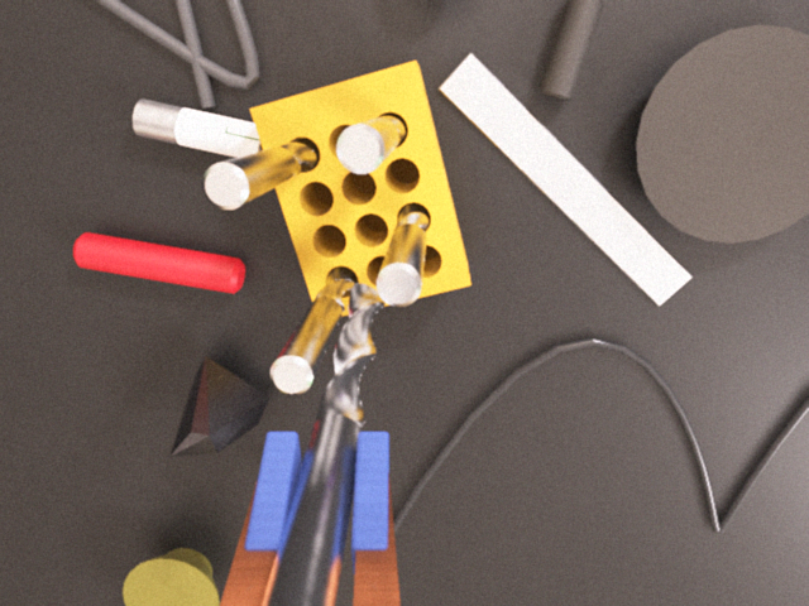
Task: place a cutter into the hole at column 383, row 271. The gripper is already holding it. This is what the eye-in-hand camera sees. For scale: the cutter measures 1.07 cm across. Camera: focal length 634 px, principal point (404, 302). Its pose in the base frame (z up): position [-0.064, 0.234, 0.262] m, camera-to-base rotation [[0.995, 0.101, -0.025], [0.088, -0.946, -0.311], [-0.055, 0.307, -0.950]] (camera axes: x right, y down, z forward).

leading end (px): (368, 294)
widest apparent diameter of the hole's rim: 34 px
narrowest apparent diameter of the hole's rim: 32 px
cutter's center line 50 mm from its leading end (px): (346, 395)
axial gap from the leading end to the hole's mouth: 50 mm
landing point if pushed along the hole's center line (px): (383, 254)
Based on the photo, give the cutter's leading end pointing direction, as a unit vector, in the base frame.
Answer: [-0.02, 0.17, -0.99]
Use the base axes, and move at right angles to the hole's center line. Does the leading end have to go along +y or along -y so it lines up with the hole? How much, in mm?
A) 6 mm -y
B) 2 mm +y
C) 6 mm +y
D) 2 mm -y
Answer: A
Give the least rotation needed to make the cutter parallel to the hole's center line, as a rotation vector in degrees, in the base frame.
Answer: [-10, -1, 0]
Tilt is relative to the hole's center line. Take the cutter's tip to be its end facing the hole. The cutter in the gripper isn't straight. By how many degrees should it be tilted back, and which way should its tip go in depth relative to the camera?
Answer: 9°, tip away from the camera
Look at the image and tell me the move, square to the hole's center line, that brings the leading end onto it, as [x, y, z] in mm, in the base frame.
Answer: [0.4, -6.4, 0.0]
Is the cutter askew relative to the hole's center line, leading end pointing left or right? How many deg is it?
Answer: left, 3 degrees
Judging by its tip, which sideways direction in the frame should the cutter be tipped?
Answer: Right
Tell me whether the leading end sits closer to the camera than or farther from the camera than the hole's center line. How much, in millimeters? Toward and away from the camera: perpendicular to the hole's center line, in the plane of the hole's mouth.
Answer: closer, 6 mm
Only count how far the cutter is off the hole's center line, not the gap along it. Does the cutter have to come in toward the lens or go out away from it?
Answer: out
